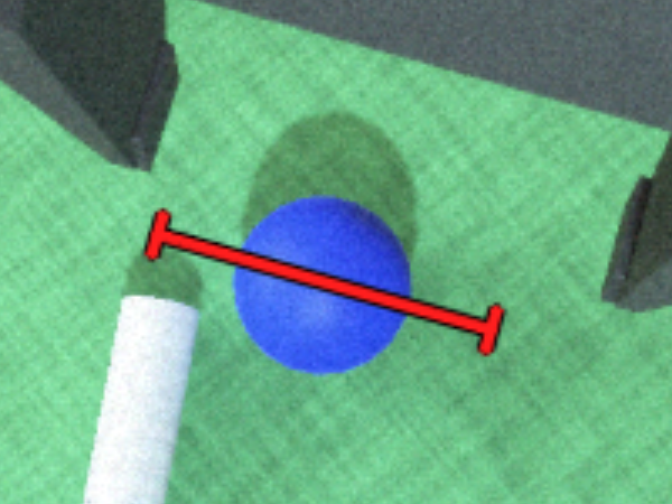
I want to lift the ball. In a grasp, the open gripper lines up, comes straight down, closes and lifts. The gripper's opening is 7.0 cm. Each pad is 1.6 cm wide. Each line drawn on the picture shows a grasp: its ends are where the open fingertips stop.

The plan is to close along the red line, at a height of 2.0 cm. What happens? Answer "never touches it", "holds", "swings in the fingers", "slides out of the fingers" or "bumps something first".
holds
